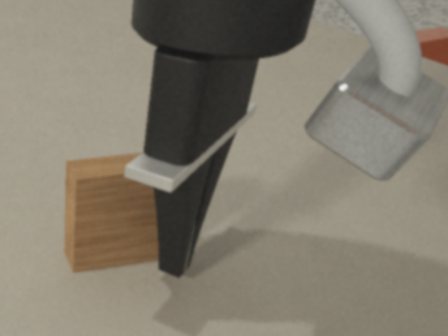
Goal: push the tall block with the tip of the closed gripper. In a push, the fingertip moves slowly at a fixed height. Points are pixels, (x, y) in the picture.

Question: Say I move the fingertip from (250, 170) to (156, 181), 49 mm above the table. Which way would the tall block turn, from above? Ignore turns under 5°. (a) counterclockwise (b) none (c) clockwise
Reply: b
